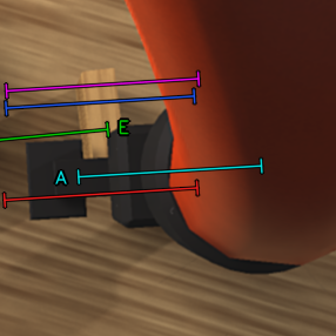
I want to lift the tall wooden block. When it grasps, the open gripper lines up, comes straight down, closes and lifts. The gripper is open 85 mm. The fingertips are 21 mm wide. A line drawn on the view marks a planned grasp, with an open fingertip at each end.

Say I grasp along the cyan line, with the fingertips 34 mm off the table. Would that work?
No.
